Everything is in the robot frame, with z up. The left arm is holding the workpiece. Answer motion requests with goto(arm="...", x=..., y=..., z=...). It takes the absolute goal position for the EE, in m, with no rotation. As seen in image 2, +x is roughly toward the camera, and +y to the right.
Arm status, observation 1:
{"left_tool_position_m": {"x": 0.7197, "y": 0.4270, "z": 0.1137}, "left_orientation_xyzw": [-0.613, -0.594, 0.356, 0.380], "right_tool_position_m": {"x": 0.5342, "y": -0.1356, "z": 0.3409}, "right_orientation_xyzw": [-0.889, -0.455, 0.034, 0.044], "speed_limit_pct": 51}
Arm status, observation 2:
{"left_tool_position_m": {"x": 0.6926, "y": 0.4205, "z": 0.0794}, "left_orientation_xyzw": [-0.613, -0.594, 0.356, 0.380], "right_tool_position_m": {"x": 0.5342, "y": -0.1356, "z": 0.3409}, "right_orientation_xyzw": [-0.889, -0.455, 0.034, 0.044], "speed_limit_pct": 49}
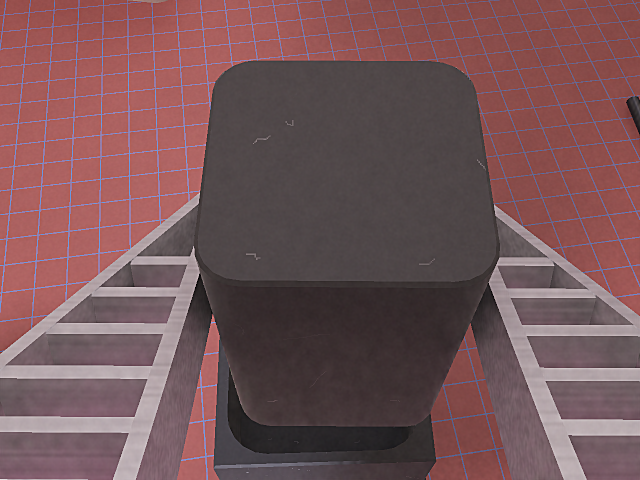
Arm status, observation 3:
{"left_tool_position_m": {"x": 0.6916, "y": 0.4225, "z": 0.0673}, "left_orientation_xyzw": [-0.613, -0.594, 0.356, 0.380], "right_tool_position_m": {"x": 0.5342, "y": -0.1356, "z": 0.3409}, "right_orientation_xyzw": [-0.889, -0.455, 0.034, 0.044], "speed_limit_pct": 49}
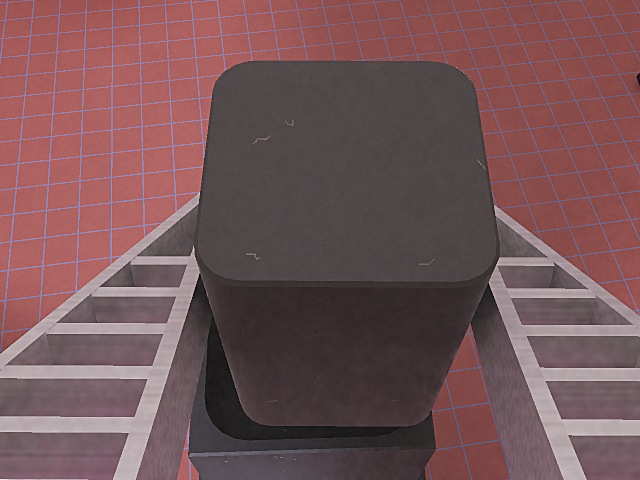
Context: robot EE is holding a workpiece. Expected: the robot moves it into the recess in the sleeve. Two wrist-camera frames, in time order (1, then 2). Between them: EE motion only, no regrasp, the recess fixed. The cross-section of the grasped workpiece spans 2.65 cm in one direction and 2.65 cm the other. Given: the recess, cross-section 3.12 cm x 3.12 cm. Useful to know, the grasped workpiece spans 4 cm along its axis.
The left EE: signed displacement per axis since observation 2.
{"x": -0.0010, "y": 0.0020, "z": -0.0121}
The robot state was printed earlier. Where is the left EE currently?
{"x": 0.6916, "y": 0.4225, "z": 0.0673}
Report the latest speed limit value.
49%
